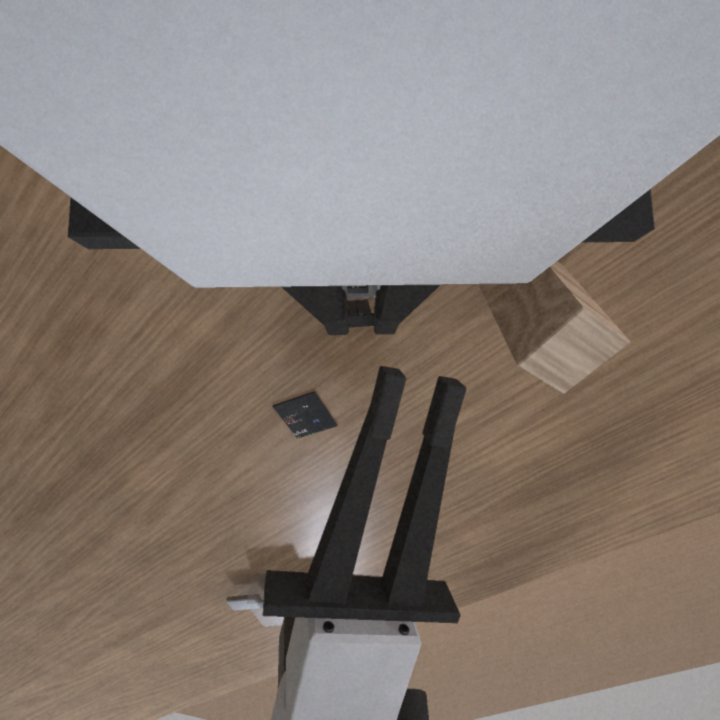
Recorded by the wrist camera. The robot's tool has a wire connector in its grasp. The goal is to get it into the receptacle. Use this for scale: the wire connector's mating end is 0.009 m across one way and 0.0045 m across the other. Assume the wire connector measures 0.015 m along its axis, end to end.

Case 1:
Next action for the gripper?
Tilt the wire connector's back end 6.0° left, pivoting on its tip. Move the wire connector 2.8 mm to the near side. Then guide it straight in.

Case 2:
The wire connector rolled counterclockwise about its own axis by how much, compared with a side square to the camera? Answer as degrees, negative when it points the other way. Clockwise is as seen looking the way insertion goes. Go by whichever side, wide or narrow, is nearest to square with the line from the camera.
-10.8

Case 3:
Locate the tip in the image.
(357, 304)

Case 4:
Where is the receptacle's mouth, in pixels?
(357, 288)

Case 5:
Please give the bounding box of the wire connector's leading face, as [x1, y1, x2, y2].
[347, 299, 368, 309]

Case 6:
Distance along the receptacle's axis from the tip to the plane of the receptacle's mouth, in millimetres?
11.0 mm

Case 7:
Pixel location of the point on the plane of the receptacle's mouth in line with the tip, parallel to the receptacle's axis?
(357, 293)

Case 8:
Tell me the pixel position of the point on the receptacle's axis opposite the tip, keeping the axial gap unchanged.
(357, 298)

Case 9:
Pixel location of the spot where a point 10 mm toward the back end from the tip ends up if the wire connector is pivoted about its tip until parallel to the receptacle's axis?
(357, 314)
